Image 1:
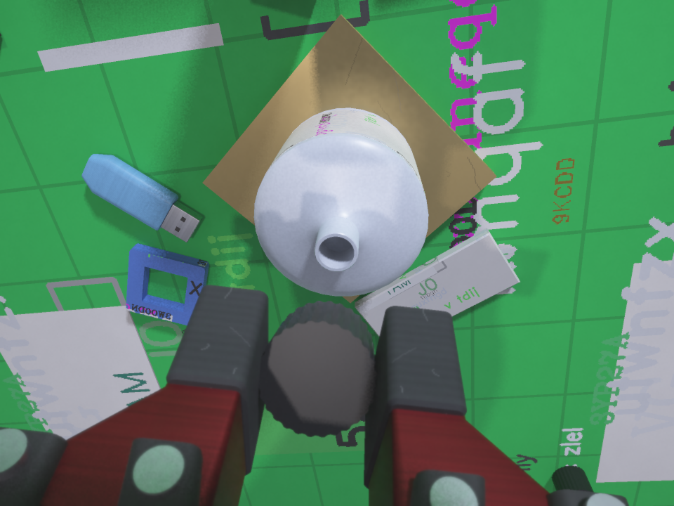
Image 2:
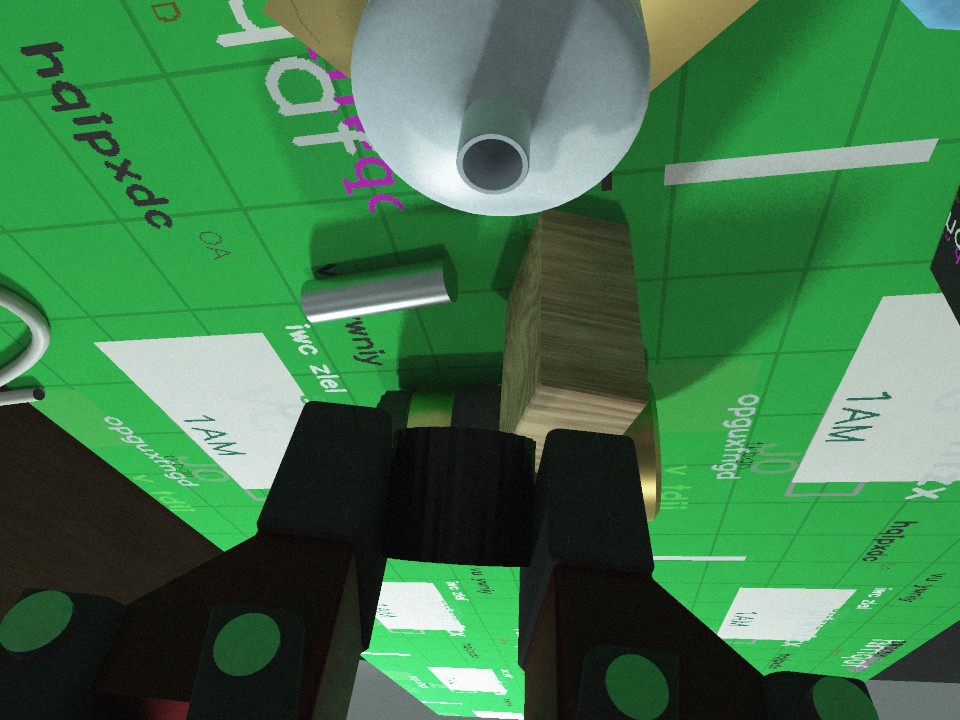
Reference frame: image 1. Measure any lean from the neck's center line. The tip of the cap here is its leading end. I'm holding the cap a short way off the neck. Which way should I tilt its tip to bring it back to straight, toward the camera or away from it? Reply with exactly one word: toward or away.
toward
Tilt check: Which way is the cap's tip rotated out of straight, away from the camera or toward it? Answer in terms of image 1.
The tip is rotated 21.7° away from the camera.
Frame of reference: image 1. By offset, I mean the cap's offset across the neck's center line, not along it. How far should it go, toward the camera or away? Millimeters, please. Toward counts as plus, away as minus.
-6 mm
